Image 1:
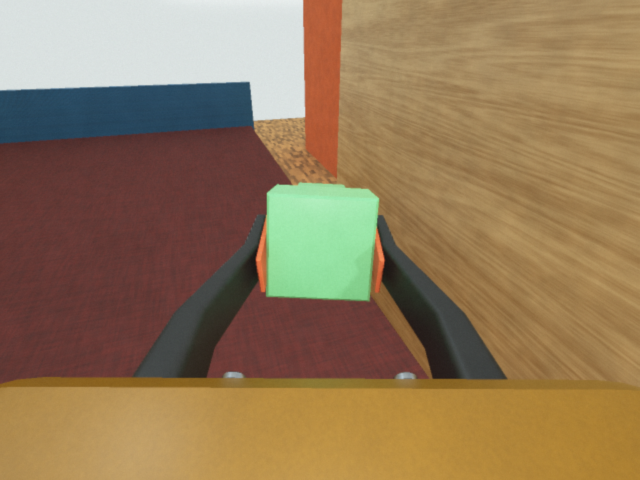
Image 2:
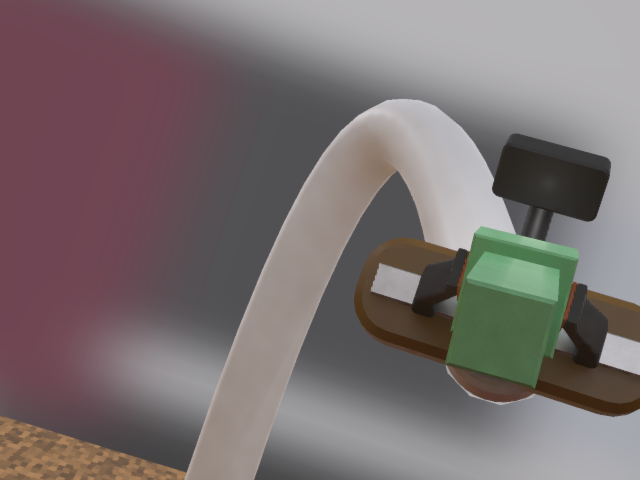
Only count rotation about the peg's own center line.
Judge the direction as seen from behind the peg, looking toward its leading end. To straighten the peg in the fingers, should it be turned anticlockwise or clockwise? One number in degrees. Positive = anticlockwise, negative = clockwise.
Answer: 3
